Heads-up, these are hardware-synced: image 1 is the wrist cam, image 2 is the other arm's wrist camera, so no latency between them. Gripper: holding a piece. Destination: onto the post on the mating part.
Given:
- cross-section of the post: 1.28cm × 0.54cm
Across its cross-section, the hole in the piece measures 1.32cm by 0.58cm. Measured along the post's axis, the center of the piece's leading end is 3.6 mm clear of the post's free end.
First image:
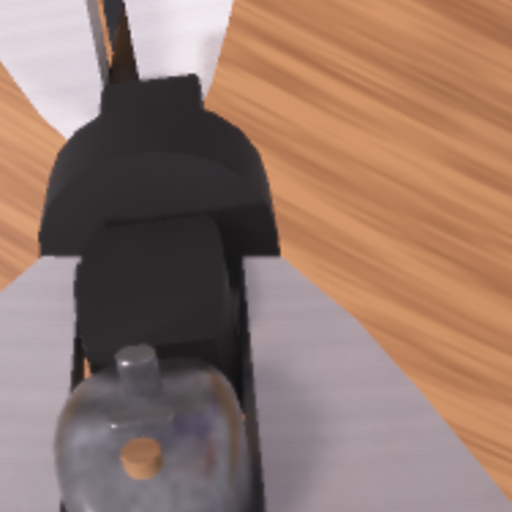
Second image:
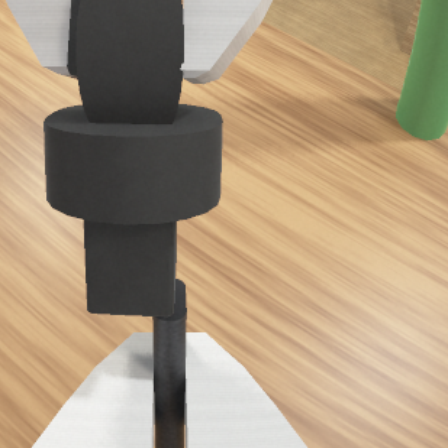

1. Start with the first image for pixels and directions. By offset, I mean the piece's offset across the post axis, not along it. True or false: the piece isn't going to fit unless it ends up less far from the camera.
False
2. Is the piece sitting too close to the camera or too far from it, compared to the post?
Too close
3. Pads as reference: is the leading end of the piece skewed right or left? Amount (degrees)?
0 degrees
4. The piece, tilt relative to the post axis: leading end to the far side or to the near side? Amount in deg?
6 degrees to the near side
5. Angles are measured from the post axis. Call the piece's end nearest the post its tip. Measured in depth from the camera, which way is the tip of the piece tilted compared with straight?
Toward the camera
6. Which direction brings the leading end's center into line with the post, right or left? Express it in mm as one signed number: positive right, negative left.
-4.7
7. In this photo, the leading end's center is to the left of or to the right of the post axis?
Right
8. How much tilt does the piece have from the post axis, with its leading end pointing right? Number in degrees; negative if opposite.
-1
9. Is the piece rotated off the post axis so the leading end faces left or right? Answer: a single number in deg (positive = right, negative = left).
-1
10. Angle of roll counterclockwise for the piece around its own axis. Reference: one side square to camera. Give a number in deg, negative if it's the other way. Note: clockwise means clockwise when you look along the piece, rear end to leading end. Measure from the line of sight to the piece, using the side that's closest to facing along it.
9
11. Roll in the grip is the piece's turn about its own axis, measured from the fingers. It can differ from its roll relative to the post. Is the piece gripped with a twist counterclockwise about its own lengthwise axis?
Yes
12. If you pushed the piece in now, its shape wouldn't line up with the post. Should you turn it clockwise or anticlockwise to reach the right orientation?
Turn it anticlockwise.
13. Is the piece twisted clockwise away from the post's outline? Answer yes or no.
Yes
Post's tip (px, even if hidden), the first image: (125, 154)
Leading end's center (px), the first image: (161, 146)
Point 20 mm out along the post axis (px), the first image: (117, 222)
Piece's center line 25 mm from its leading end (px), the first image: (162, 256)
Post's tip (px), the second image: (169, 298)
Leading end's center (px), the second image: (135, 285)
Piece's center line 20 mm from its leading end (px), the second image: (134, 164)
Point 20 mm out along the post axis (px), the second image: (169, 187)
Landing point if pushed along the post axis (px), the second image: (136, 304)
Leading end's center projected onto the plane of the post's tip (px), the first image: (162, 135)
